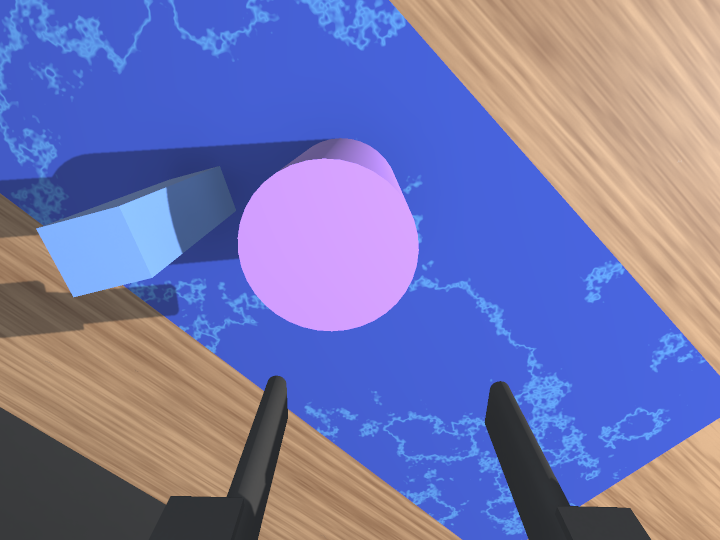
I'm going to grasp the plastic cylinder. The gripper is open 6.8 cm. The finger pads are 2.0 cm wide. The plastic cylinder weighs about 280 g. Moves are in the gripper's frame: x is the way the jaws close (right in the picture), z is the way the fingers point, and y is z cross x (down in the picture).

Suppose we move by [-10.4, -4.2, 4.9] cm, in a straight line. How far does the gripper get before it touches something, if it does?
About 5.5 cm

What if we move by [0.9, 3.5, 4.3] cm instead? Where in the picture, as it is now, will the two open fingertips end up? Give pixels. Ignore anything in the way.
[325, 402] and [470, 405]

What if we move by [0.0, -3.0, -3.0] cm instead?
[263, 373] and [532, 380]

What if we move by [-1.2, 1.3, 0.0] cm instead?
[255, 425] and [447, 430]

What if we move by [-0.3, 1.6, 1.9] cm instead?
[289, 401] and [459, 405]

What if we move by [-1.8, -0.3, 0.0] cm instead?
[234, 388] and [433, 393]

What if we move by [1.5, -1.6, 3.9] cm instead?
[338, 307] and [502, 311]

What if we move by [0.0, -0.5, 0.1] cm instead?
[288, 382] and [487, 387]

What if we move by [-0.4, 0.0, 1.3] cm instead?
[282, 374] and [465, 379]
